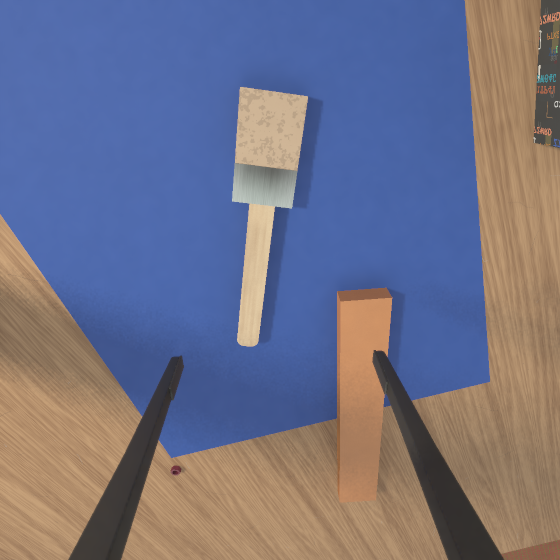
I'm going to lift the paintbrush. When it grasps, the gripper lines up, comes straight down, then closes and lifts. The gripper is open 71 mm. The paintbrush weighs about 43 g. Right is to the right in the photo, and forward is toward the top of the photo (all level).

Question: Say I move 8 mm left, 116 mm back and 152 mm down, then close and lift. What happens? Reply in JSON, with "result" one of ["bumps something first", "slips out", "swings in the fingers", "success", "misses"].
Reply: {"result": "misses"}

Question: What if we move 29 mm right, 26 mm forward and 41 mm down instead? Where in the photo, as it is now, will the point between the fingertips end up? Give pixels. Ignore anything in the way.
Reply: (342, 251)

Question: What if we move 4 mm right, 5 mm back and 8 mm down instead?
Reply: (287, 355)

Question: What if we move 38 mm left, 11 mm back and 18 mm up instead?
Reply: (167, 418)

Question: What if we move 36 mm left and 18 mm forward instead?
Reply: (173, 318)

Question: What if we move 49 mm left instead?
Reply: (145, 360)

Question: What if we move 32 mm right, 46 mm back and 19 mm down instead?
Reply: (344, 407)

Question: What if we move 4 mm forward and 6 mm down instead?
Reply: (277, 338)

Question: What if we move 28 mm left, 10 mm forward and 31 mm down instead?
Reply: (213, 294)
